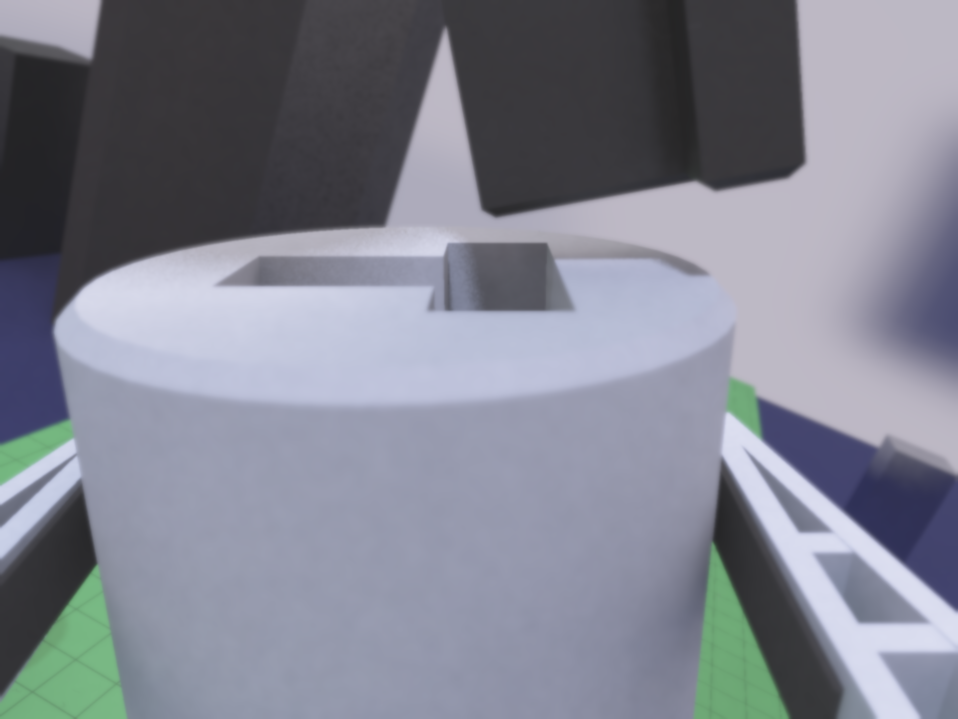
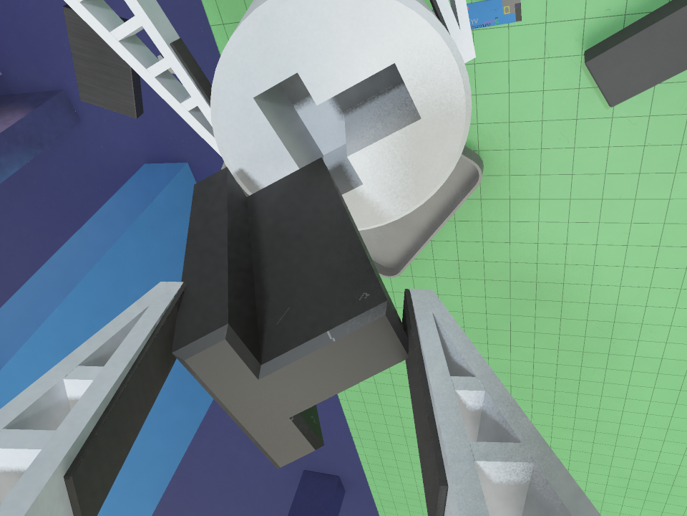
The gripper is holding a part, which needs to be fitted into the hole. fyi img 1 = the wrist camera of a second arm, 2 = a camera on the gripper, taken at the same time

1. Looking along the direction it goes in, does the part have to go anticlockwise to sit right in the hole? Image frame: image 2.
Yes
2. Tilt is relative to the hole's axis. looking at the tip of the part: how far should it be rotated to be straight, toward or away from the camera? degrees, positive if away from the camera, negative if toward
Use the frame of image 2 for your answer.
-6°
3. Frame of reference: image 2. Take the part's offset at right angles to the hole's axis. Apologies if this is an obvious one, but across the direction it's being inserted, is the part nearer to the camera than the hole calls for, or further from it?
further
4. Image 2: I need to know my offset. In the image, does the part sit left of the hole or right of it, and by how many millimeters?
Left of it, 15.4 mm
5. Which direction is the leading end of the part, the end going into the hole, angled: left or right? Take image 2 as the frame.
left
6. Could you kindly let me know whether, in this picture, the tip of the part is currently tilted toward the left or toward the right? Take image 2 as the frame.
The tip is tilted toward the left.
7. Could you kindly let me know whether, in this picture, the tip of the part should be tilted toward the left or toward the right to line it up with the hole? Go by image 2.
The tip should be tilted toward the right.
